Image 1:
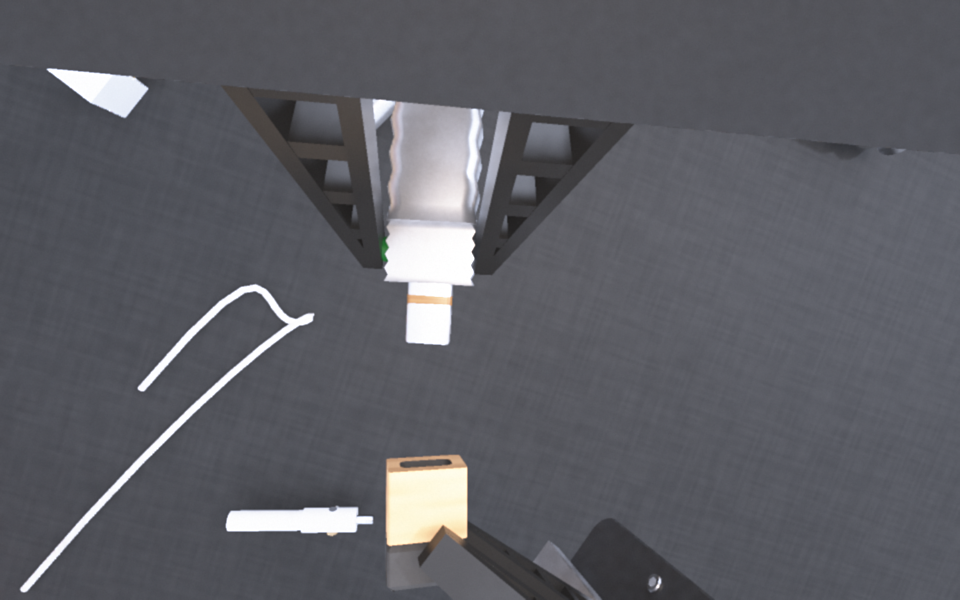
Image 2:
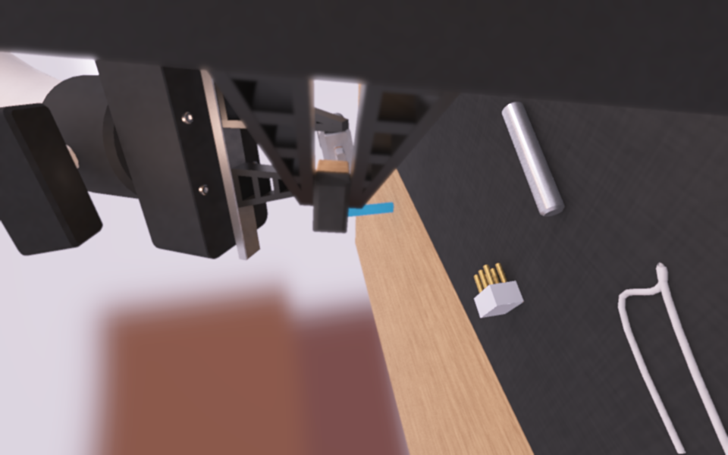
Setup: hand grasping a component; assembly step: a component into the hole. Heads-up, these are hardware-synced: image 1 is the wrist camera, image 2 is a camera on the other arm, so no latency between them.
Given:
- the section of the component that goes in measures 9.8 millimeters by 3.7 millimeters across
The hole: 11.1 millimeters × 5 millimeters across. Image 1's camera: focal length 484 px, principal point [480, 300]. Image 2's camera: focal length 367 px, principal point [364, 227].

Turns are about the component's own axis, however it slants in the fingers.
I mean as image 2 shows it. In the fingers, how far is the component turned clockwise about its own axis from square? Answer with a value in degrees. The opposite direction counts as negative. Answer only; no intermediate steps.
-8
